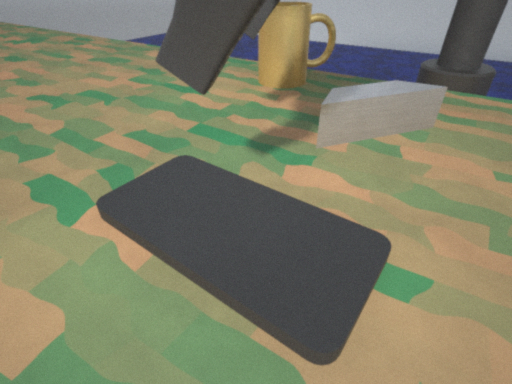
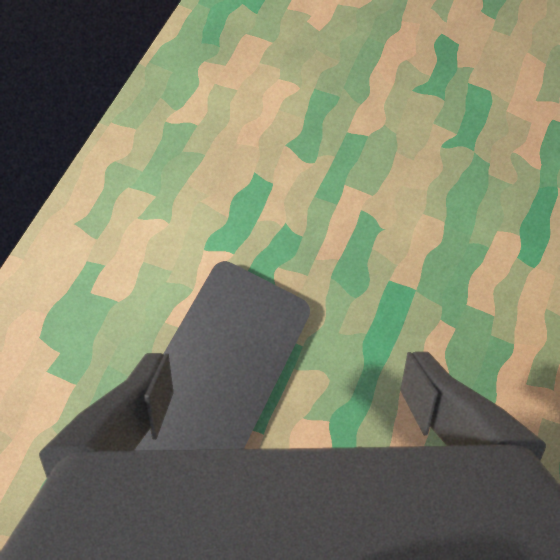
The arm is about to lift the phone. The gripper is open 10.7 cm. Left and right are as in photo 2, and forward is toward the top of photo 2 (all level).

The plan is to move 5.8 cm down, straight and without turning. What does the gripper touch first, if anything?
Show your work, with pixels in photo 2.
Path of the gripper's tip: [288, 372] to [283, 368]
Height above the table: 9.3 cm to 3.5 cm
Nothing is in the way.
Answer: Nothing
